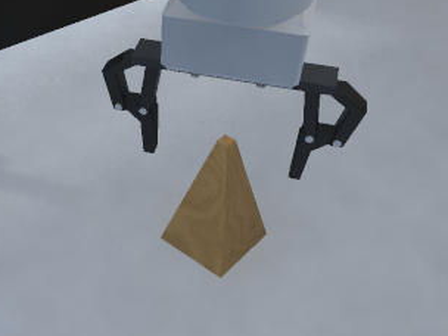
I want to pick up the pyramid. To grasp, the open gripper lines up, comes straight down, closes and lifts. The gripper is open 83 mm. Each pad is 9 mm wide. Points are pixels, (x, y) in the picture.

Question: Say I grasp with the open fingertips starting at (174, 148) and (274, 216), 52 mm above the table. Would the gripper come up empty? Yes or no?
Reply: No
